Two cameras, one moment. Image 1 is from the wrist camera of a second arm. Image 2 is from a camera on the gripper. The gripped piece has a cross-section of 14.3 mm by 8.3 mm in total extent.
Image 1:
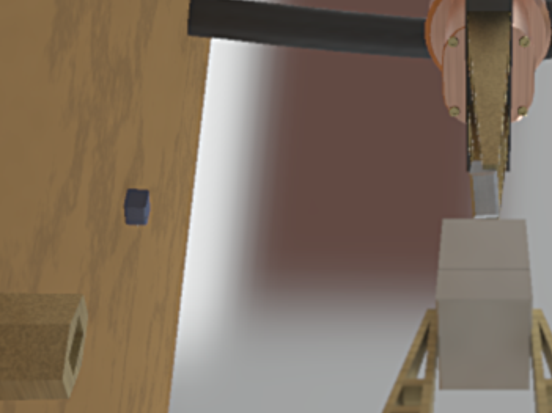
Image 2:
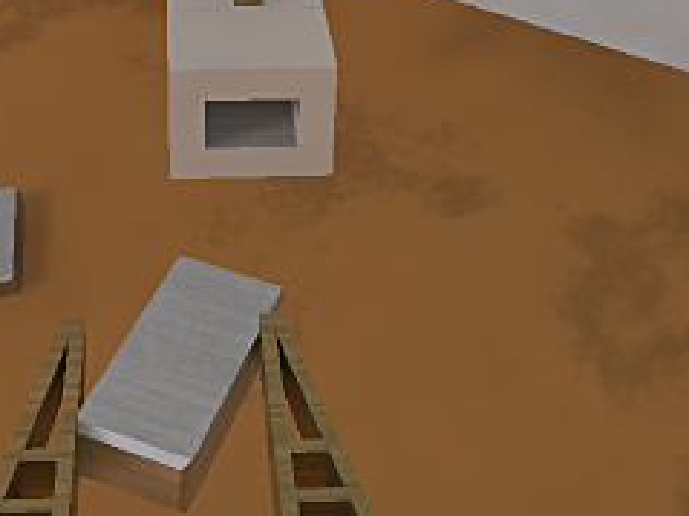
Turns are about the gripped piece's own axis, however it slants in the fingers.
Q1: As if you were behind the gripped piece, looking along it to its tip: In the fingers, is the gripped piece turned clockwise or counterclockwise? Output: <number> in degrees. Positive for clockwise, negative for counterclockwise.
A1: 4
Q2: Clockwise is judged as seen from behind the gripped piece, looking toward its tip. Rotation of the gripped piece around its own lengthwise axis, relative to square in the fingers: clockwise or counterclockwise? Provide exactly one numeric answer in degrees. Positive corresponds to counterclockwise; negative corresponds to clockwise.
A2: -4
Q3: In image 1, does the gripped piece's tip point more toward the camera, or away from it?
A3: Toward
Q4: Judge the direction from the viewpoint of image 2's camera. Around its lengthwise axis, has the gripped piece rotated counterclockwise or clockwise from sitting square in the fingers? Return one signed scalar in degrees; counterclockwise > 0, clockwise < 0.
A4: -4
